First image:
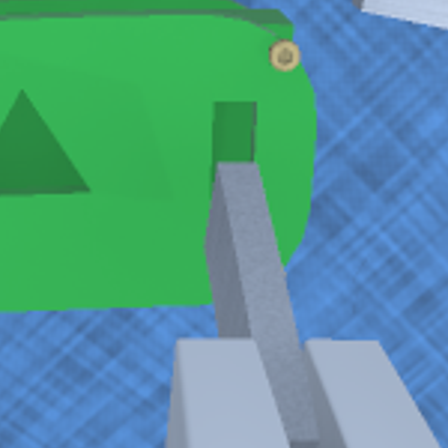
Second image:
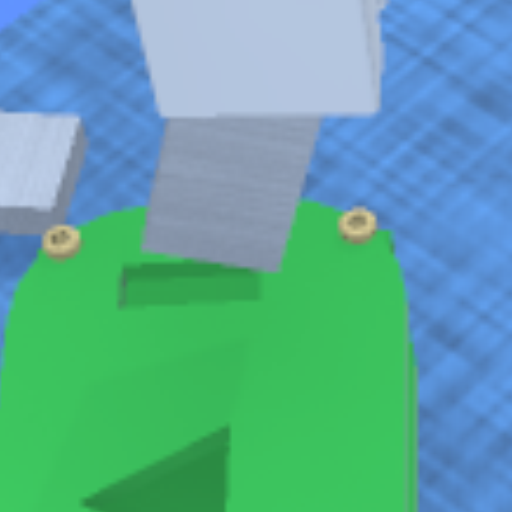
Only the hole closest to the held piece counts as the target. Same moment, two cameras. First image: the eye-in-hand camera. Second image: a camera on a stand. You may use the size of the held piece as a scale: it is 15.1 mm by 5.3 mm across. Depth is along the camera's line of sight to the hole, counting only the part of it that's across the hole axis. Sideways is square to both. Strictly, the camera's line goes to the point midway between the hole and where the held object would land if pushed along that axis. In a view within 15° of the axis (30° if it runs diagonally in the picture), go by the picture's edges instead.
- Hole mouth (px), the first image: (233, 154)
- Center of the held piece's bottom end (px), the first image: (229, 205)
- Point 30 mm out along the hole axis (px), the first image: (277, 249)
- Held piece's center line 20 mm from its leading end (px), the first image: (251, 314)
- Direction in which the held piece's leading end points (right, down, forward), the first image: [0.00, -0.78, 0.62]
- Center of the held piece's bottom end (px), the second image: (212, 243)
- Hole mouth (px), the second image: (190, 282)
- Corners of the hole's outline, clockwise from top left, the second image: (121, 265), (261, 257), (259, 300), (118, 308)
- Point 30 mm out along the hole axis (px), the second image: (146, 104)
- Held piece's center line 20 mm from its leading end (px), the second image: (241, 126)
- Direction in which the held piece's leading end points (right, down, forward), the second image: [-0.27, 0.60, 0.75]
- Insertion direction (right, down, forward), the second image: [0.02, 0.62, 0.79]
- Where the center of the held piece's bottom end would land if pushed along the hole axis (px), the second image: (223, 293)
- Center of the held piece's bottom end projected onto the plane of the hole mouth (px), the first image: (219, 180)
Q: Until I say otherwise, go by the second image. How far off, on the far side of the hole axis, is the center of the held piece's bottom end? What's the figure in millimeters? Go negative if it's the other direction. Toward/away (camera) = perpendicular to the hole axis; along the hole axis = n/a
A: -2.7
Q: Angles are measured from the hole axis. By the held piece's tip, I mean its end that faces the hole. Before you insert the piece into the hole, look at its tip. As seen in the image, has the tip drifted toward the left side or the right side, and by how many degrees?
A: The left side, 17 degrees
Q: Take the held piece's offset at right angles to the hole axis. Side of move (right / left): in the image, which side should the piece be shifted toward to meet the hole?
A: Left
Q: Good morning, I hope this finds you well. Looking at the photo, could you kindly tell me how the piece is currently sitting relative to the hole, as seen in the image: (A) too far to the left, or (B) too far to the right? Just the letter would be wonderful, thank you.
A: B
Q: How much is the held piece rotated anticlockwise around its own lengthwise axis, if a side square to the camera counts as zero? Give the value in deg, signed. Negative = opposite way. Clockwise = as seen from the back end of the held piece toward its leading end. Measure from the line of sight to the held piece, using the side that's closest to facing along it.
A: 6
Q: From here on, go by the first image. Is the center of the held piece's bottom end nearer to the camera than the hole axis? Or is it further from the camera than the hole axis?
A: Further
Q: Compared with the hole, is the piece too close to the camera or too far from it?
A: Too far
